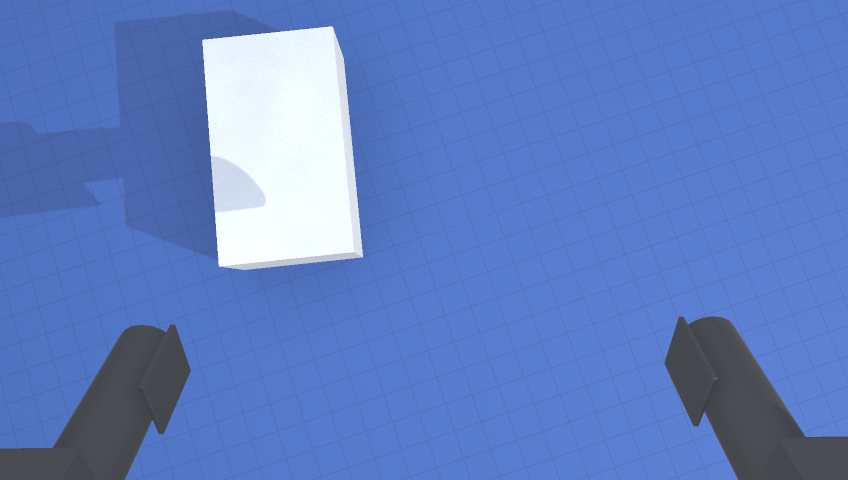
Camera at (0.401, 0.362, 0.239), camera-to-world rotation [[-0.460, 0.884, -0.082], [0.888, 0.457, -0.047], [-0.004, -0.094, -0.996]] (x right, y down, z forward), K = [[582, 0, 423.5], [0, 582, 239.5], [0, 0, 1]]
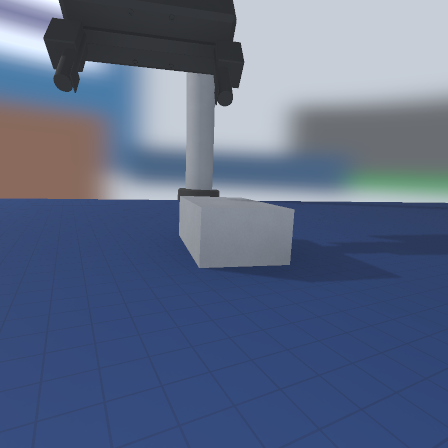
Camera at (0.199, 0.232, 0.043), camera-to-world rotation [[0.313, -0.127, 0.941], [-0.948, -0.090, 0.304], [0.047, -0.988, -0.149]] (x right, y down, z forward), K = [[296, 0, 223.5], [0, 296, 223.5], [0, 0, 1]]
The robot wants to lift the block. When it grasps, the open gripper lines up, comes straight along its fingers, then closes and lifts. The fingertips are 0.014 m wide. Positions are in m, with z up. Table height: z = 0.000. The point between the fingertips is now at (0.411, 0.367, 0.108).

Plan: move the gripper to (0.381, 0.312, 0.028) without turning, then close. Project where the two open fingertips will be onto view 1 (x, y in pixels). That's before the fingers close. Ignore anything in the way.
(183, 185) and (476, 181)

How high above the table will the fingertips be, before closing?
0.028 m

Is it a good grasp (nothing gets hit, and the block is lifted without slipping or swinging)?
Yes.

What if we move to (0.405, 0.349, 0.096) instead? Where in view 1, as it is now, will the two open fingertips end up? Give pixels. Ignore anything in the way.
(151, 285) and (591, 279)
